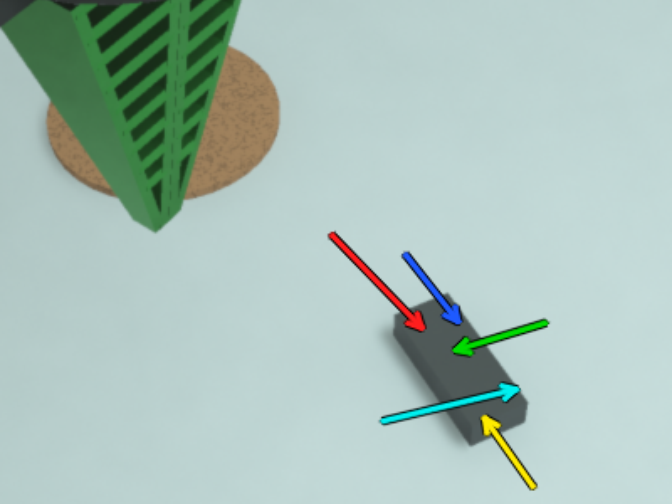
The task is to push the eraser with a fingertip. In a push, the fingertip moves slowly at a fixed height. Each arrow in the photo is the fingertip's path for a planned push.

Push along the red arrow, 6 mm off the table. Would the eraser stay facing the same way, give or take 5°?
Yes
